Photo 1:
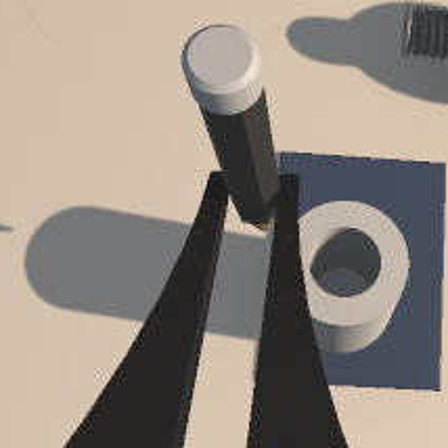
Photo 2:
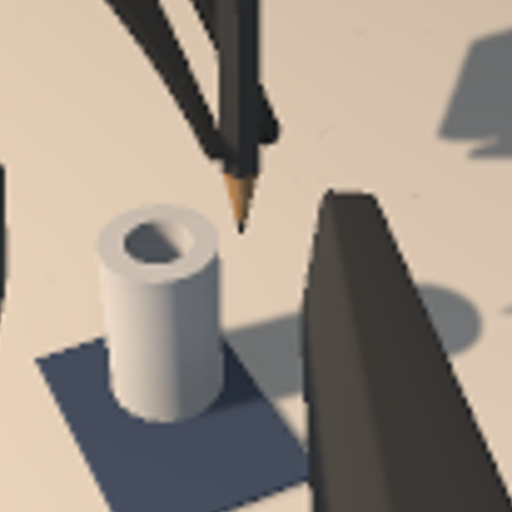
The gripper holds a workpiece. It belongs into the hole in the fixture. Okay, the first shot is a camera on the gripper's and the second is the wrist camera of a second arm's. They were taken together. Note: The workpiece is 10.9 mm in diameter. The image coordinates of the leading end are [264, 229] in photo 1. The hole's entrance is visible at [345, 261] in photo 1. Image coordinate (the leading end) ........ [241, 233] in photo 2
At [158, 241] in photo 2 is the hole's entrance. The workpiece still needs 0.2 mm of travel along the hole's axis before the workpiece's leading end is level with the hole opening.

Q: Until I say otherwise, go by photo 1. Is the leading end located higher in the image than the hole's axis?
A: Yes
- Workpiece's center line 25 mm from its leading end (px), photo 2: [240, 151]
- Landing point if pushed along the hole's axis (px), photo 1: [264, 229]
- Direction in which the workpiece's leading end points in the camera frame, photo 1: [-0.08, 0.29, 0.95]

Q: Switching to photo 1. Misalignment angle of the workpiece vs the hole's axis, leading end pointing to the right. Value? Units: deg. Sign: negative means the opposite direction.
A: 0
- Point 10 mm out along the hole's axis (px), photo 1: [346, 251]

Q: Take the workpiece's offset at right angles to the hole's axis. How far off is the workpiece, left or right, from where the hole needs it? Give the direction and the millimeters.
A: 19.6 mm left

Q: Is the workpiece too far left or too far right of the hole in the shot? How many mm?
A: Left, 19.6 mm
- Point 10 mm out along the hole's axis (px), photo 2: [155, 210]
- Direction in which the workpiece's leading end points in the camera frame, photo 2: [0.07, 0.78, 0.62]
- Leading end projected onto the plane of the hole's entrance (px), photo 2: [241, 234]
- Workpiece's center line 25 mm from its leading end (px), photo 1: [255, 196]

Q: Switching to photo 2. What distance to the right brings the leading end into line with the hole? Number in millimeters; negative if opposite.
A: -21.0

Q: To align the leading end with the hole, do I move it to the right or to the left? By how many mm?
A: 21.0 mm left
